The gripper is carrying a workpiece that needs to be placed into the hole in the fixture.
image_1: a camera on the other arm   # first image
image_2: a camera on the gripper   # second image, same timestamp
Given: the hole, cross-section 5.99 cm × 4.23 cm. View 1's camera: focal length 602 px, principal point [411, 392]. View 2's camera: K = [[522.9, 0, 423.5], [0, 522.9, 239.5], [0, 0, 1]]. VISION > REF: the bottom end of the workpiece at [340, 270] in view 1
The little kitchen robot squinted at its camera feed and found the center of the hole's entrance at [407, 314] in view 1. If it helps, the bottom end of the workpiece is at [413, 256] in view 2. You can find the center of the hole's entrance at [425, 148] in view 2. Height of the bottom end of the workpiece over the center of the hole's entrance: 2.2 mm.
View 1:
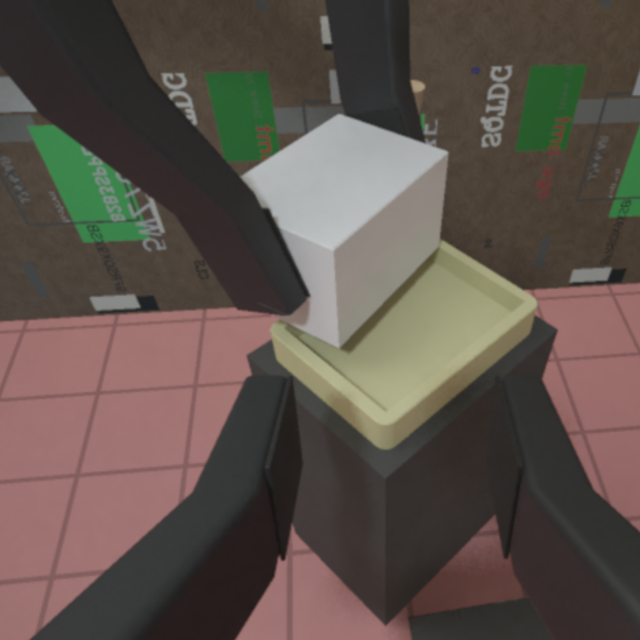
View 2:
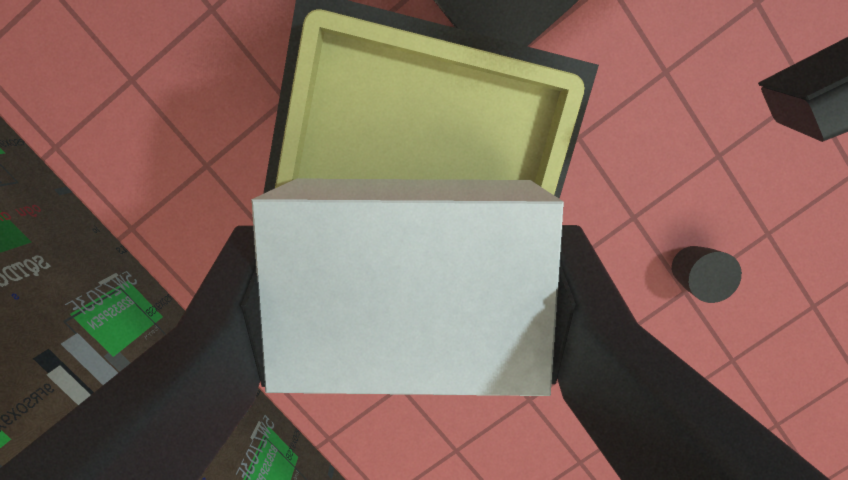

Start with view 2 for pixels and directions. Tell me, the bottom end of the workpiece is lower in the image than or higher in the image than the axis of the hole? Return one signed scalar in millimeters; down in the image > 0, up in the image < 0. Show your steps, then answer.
Leading end at [413, 256], hole at [425, 148]
Gap along the axis ≈ 2.2 mm
Pushed straight in, it lands at [413, 254]
Its miss has a component of 105.4 px down in the image
Scale that way ≈ 4.0 px/mm
Offset = 105.4 / 4.0 = 26.4 mm
Final answer: 26.4
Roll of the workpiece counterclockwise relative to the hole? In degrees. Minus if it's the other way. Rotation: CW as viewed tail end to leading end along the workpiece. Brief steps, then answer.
Across its leading end, its midline runs from [301, 255] to [526, 257]
Matched to the hole, that would run from [302, 230] to [521, 281]
So it's rolled about 13° counterclockwise
Final answer: 13
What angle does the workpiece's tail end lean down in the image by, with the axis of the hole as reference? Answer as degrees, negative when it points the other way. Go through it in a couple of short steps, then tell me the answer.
Leading end at [413, 256]
30 mm back along its center line: [407, 296]
If it were straight, that would be at [414, 296]
The difference has a component of 0.4 px down in the image
At about 4.92 px/mm, that's 0.4 / 4.92 = 0.1 mm
Its tail end leans asin(0.1 / 30) = 0° that way
Final answer: 0
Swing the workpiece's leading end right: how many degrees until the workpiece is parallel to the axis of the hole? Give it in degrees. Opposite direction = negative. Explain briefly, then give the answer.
Leading end at [413, 256]
30 mm back along its center line: [407, 296]
If it were straight, that would be at [414, 296]
The difference has a component of 6.4 px left
At about 5.18 px/mm, that's 6.4 / 5.18 = 1.2 mm
Its tail end leans asin(1.2 / 30) = 2° that way, so its leading end points right
Final answer: -2
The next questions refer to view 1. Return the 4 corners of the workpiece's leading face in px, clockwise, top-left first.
[231, 296], [342, 208], [438, 247], [339, 349]
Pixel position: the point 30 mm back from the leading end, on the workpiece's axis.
[336, 182]
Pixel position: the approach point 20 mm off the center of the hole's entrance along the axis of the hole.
[410, 261]
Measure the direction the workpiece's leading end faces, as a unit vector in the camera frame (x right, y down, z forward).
[-0.05, 0.64, 0.76]
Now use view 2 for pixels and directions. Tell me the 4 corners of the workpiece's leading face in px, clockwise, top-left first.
[297, 178], [529, 179], [522, 329], [304, 327]
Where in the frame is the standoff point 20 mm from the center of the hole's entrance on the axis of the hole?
[428, 154]
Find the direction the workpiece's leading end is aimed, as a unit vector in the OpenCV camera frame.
[0.01, -0.23, 0.97]
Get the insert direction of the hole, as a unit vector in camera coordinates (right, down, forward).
[-0.03, -0.23, 0.97]
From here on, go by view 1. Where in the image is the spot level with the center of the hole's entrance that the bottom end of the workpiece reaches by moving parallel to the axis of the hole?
[341, 276]
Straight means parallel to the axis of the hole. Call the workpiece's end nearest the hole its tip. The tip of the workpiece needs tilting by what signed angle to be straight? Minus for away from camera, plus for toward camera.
-2°
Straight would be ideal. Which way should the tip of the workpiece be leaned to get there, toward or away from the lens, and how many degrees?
Away from the lens, 2°
